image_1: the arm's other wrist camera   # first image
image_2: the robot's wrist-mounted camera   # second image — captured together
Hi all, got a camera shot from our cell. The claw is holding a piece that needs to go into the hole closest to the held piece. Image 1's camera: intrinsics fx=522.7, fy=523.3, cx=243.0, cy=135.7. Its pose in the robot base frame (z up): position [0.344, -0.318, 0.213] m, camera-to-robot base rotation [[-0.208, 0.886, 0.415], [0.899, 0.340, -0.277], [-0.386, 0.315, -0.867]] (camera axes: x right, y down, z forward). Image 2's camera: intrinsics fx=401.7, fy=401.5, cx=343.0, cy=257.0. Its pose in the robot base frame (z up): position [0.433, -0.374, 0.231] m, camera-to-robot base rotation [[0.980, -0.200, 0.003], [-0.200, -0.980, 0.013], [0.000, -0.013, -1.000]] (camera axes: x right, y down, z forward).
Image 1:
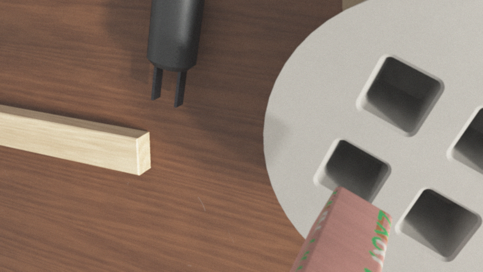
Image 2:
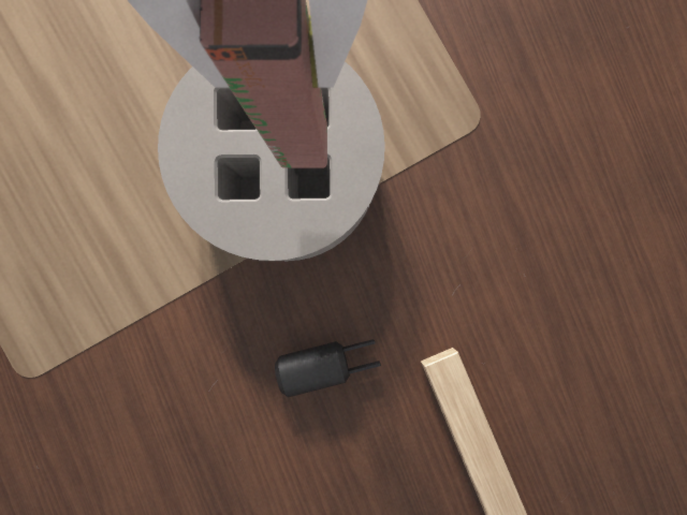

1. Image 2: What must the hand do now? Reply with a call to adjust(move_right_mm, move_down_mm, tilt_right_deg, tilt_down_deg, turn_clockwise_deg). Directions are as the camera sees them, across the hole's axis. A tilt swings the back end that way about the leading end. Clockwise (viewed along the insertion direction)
adjust(-0.5, 6.8, 1, 2, -1)
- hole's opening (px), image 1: (351,175)
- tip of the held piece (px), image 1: (350,223)
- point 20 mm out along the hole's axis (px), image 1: (338,198)
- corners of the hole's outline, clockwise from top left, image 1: (339,138), (390,167), (362,211), (314,182)
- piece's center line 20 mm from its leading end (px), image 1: (338,257)
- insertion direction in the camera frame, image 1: [0.39, -0.32, 0.87]
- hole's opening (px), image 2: (308,177)
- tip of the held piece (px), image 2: (303,144)
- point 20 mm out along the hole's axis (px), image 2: (304,166)
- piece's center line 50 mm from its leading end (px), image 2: (281,85)
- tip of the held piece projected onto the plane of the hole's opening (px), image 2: (309,162)
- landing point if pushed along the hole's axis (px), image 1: (367,186)

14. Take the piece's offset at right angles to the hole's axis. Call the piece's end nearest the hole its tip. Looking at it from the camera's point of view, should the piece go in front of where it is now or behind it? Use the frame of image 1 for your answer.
front

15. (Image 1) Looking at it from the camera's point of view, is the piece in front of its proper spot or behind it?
behind
